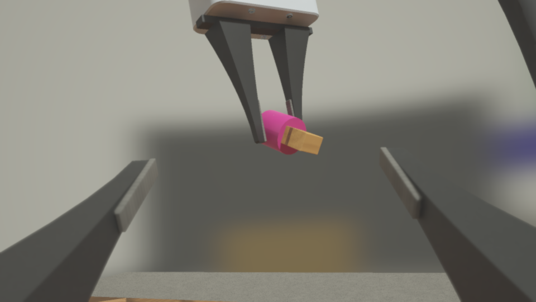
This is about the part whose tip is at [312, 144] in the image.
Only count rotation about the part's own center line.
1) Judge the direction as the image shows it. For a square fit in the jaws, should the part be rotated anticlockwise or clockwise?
anticlockwise
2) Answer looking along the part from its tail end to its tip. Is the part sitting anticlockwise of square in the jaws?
yes
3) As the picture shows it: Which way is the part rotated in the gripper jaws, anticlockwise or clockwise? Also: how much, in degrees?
clockwise, 16 degrees
